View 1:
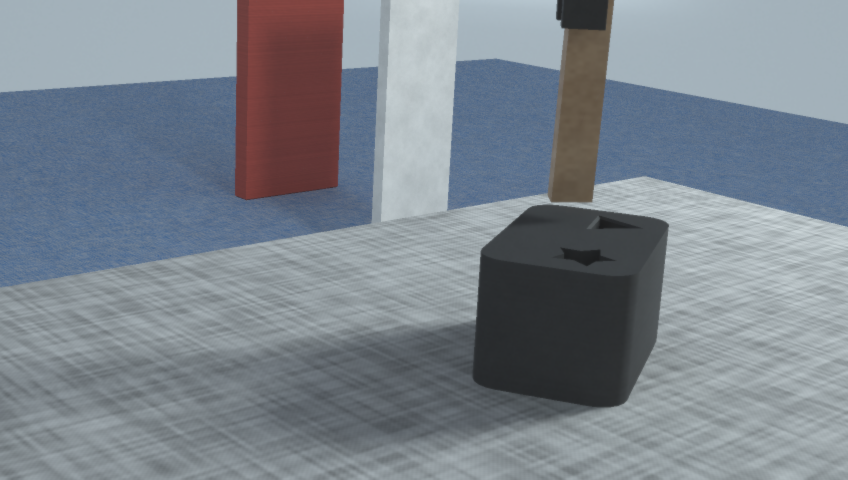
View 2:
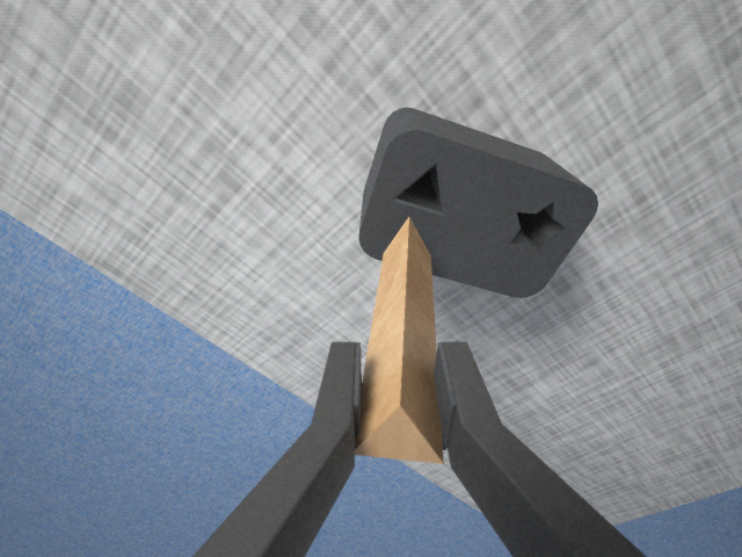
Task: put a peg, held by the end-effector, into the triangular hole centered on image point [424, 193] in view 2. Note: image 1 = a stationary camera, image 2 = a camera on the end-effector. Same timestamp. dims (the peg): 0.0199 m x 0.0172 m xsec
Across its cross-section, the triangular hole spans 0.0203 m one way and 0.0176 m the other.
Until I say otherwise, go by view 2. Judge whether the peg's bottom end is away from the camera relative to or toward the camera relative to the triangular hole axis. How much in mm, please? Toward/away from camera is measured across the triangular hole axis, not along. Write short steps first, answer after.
View 2: tip at (407, 242), triangular hole at (424, 193)
View 1: tip at (563, 200), triangular hole at (609, 224)
Let g be the gap along the axis, d the offset away from view 2's camera, and s the offset to the right in view 2
s ≈ -10.6 mm
In view 2 it looks 16.8 mm out along the axis: 0.37 g + 0.92 d + 0.09 s = 16.8
In view 1 it looks 7.9 mm out along the axis: 0.97 g - 0.09 d - 0.23 s = 7.9
Solving: g = 7.2 mm, d = 16.4 mm
Final answer: away, 16.4 mm
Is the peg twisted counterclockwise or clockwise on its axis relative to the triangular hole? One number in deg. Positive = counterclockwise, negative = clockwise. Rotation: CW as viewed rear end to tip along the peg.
17
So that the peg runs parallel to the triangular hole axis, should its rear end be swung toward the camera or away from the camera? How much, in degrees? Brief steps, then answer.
If it were straight, the peg would be seen about 29° from end-on
It's seen about 26° from end-on
Its rear end leans 29 - 26 = 3° toward the camera, so its tip points away from the camera
Final answer: away, 3 degrees
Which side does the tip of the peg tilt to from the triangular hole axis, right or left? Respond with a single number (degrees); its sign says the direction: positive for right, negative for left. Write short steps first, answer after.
Tip at (407, 242)
50 mm back along its center line: (403, 317)
If it were straight, that would be at (418, 321)
The difference has a component of 13.1 px left
At about 3.35 px/mm, that's 13.1 / 3.35 = 3.9 mm
Its rear end leans asin(3.9 / 50) = 4° that way, so its tip points right
Final answer: 4
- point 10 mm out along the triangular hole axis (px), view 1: (612, 199)
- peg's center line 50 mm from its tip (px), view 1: (576, 74)
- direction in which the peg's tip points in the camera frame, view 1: [-0.08, 0.98, 0.18]
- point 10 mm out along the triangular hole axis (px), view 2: (427, 203)
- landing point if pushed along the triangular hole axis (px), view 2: (406, 234)
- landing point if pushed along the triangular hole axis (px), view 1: (562, 217)
